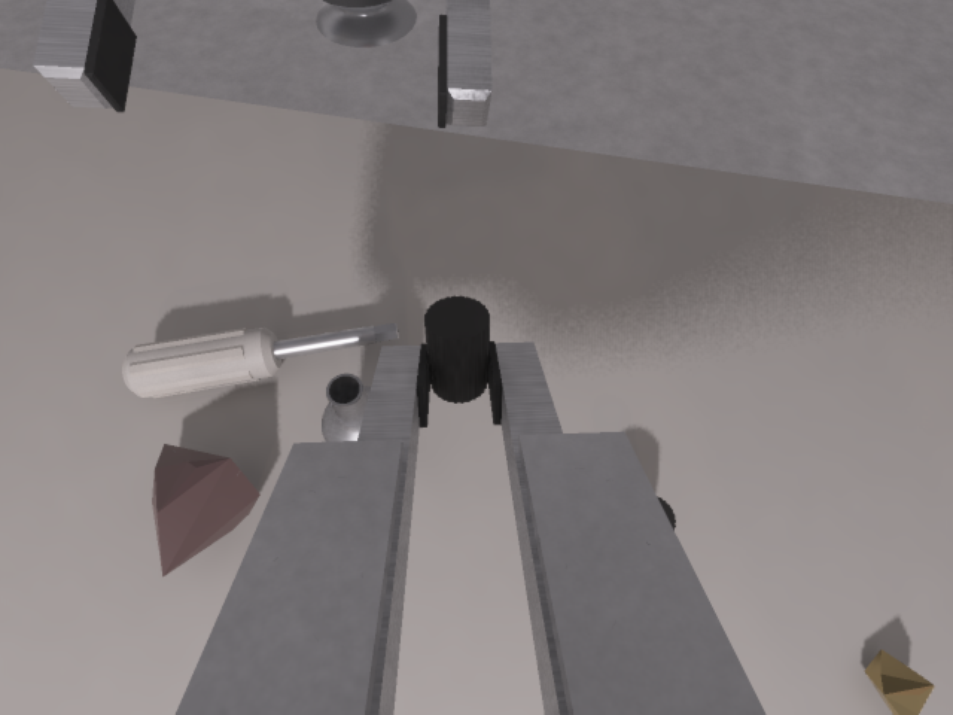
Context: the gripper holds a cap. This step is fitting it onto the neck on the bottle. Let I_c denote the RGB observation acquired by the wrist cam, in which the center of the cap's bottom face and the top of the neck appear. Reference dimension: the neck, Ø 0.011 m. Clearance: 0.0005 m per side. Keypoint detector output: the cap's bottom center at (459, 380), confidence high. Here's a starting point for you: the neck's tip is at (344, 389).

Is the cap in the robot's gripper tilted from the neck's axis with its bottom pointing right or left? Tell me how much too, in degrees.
Left, 4°

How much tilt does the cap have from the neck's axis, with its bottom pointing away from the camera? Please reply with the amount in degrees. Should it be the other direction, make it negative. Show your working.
If it were straight, the cap would be seen about 26° from end-on
It's seen about 41° from end-on
Its rear end leans 41 - 26 = 15° farther from the camera, so its bottom points closer to the camera
Answer: -15

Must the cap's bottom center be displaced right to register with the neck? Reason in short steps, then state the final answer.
Bottom at (459, 380), neck at (344, 389)
Gap along the axis ≈ 3.3 mm
Pushed straight on, it lands at (459, 385)
Its miss has a component of 112.3 px right
Scale that way ≈ 3.43 px/mm
Offset = 112.3 / 3.43 = 32.7 mm
Answer: No

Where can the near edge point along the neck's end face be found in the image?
(347, 406)

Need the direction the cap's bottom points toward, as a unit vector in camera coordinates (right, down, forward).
[0.00, 0.69, 0.72]
